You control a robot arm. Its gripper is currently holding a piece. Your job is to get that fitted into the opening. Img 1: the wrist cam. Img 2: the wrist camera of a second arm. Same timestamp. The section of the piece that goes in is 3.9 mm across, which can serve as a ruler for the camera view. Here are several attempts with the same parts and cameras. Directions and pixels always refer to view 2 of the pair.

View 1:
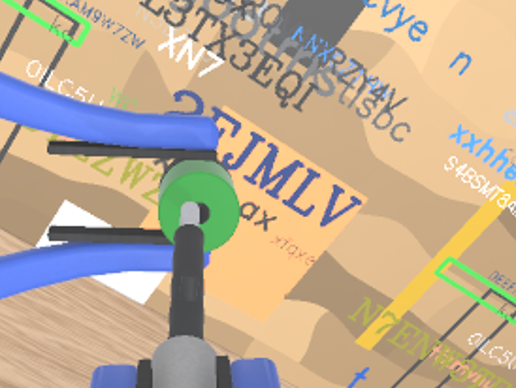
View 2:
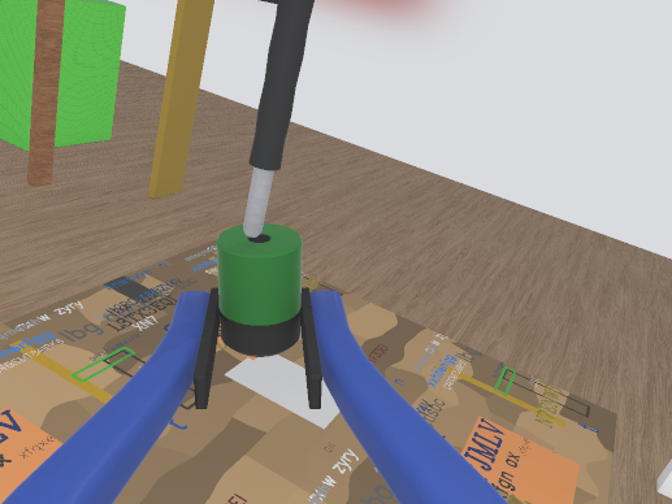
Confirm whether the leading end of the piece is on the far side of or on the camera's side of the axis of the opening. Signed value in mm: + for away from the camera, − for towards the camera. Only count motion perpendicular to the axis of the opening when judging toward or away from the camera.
-2

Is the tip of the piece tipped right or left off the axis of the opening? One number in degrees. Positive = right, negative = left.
-11

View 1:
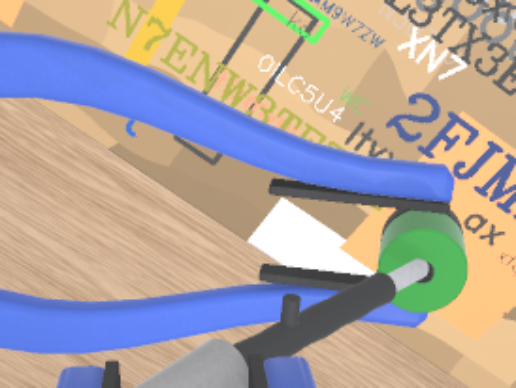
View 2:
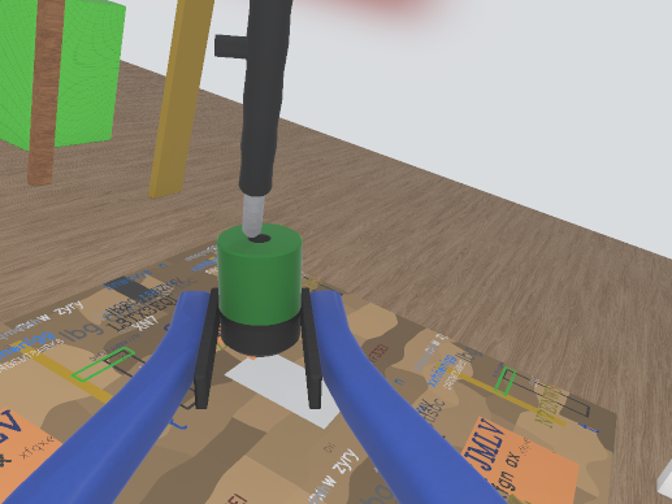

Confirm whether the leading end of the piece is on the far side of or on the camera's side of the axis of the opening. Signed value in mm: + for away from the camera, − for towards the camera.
0

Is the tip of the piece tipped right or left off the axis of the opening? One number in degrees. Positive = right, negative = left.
-4

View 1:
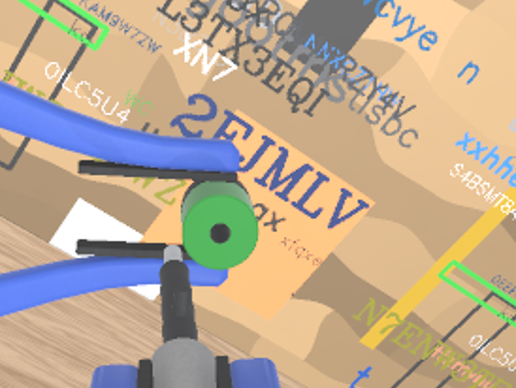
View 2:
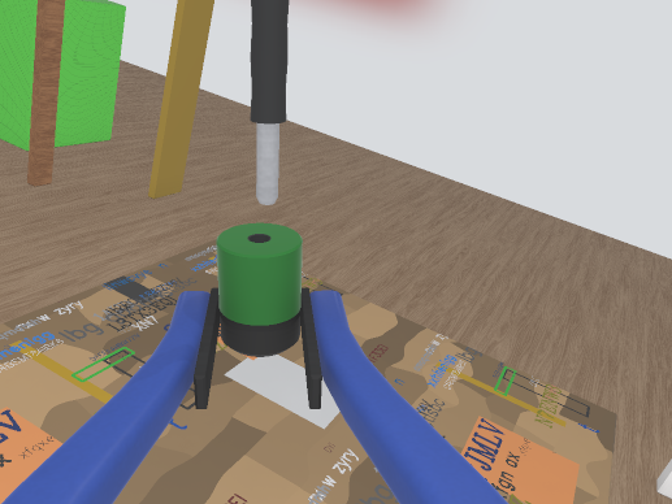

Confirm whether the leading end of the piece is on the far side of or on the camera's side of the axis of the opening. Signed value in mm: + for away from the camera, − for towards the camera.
-11

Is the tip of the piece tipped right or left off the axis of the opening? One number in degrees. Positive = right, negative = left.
-1

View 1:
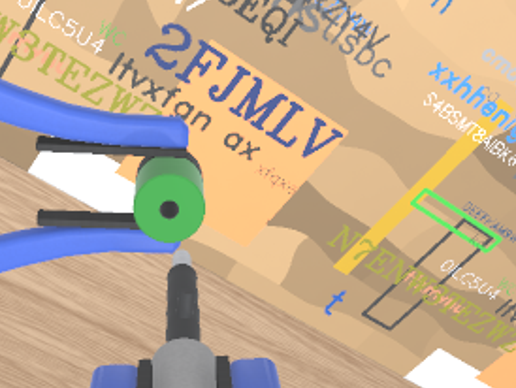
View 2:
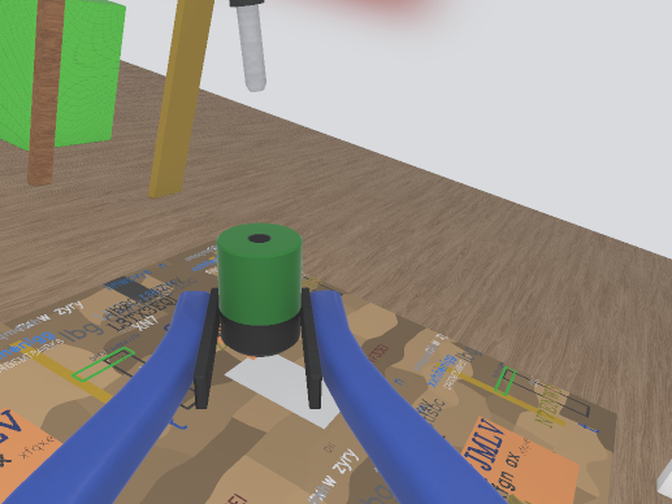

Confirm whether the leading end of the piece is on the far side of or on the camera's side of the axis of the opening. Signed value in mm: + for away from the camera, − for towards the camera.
3

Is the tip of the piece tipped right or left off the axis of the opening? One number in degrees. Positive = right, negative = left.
6

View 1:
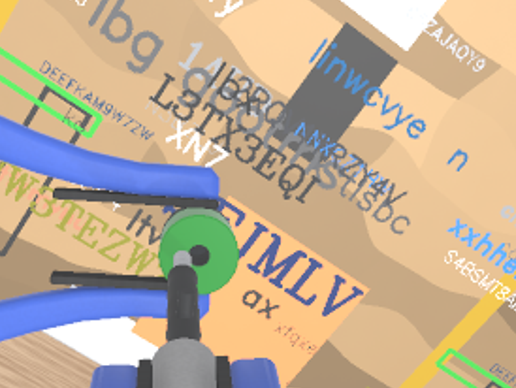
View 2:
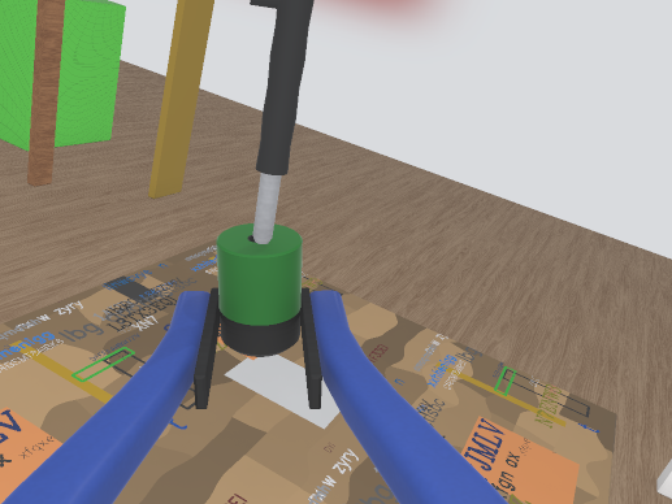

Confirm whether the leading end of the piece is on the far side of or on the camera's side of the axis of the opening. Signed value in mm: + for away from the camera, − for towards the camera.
-4

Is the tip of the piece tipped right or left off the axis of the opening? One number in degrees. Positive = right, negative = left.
-8

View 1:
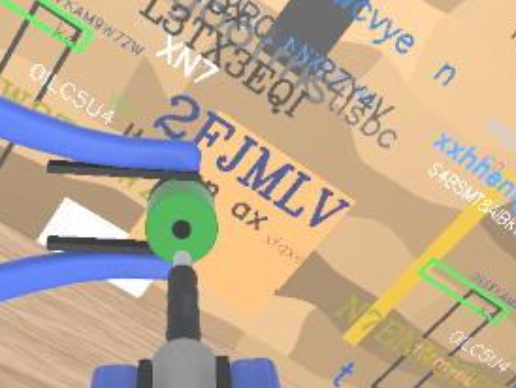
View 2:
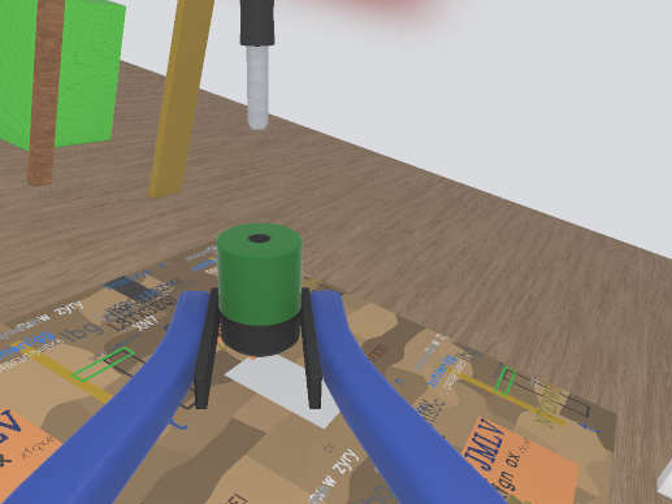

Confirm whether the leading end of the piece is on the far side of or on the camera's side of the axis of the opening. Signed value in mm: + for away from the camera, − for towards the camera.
0

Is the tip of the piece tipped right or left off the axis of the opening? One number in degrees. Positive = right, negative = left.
0
